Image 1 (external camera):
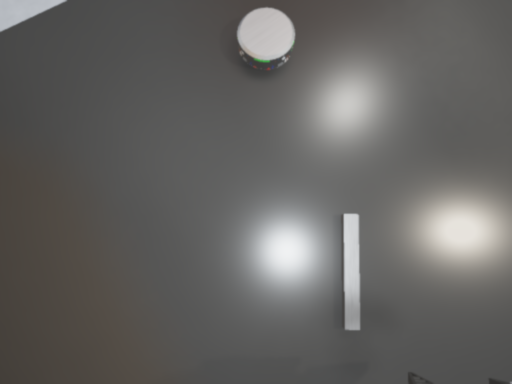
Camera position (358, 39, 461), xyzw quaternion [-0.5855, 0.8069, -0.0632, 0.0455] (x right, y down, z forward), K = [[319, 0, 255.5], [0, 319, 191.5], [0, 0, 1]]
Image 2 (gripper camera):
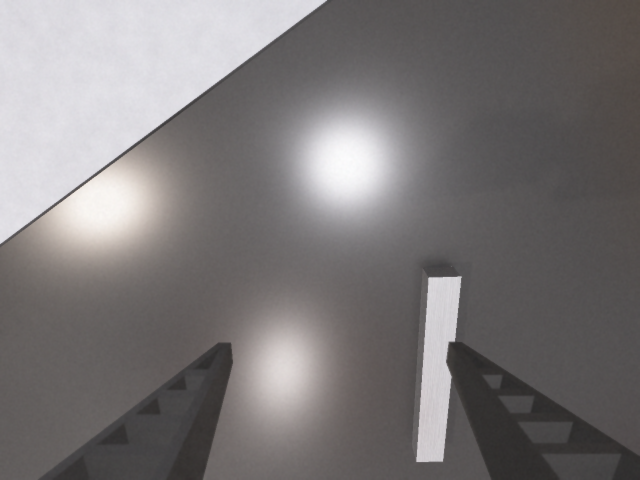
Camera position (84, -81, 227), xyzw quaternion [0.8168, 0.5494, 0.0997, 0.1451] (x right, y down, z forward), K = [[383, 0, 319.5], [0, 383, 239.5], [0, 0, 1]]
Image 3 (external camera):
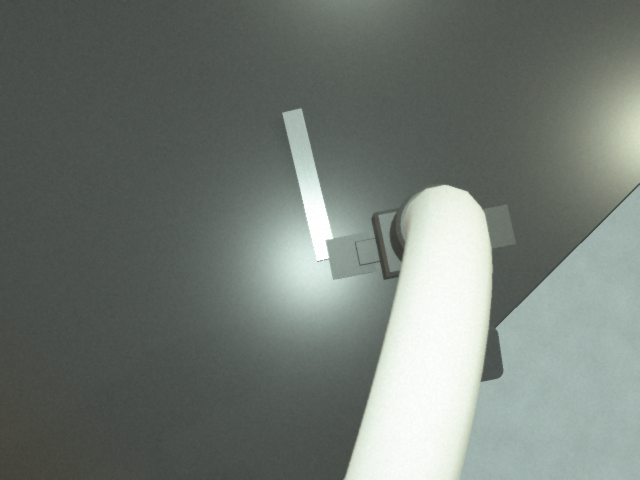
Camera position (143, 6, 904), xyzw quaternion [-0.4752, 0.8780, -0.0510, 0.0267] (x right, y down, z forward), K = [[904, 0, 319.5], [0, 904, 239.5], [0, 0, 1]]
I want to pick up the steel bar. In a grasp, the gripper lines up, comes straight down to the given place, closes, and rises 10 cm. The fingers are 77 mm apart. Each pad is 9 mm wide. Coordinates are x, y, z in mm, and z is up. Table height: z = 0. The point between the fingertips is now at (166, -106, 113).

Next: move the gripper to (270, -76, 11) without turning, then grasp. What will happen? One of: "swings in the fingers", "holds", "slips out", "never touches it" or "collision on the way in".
holds
